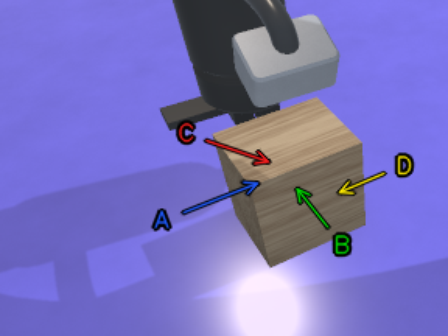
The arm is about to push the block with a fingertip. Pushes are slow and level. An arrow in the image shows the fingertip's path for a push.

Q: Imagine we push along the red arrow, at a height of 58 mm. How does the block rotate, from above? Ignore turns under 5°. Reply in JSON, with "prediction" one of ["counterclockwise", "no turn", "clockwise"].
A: {"prediction": "counterclockwise"}
